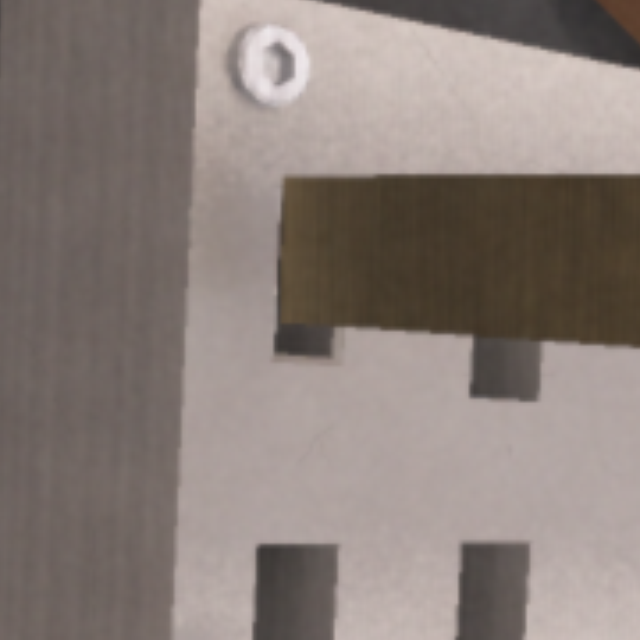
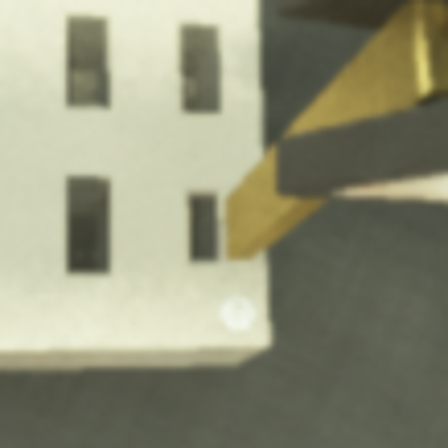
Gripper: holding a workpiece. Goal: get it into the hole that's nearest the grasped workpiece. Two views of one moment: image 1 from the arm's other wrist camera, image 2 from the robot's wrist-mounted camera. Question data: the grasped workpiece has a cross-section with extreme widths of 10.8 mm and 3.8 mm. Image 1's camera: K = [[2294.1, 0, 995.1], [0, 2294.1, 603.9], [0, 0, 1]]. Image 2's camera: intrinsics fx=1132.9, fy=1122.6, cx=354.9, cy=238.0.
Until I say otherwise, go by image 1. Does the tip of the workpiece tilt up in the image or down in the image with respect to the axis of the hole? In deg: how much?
0°

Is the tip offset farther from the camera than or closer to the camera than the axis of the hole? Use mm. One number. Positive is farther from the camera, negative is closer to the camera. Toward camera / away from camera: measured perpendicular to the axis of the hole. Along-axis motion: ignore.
-4

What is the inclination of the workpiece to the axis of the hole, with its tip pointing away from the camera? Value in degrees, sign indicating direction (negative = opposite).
2
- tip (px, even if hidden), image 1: (299, 250)
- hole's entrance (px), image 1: (311, 277)
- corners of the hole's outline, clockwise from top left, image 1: (286, 193), (344, 201), (336, 358), (278, 354)
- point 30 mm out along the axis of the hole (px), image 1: (568, 289)
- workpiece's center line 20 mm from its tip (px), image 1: (461, 256)
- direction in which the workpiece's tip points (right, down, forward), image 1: [-0.76, -0.12, 0.64]
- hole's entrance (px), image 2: (204, 227)
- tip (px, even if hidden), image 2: (235, 231)
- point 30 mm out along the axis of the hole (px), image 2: (240, 181)
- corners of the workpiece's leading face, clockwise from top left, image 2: (226, 204), (241, 204), (244, 258), (229, 258)
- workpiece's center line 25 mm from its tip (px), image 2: (275, 194)
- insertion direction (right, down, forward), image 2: [-0.30, 0.22, 0.93]
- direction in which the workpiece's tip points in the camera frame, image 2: [-0.34, 0.22, 0.92]
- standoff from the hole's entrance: 5 mm
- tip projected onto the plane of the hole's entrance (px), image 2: (230, 237)
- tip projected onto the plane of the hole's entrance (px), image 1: (263, 249)
